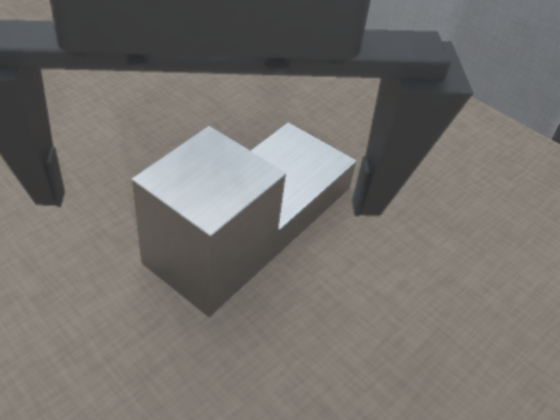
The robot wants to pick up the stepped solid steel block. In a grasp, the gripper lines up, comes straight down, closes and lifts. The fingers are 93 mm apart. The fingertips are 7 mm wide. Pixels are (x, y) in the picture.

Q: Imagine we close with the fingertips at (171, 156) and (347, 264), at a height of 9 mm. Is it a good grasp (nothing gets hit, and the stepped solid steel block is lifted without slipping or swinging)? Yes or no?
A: Yes
